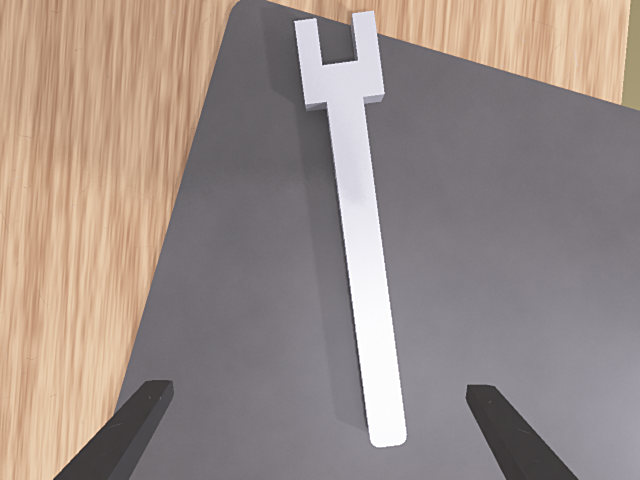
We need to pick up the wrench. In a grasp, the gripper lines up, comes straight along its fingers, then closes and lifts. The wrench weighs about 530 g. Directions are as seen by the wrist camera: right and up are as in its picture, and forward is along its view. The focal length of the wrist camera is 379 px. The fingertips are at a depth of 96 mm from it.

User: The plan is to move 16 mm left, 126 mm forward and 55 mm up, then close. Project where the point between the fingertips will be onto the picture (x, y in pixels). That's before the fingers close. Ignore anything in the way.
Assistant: (292, 209)

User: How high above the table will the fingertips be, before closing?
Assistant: 4 mm

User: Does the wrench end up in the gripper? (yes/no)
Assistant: no
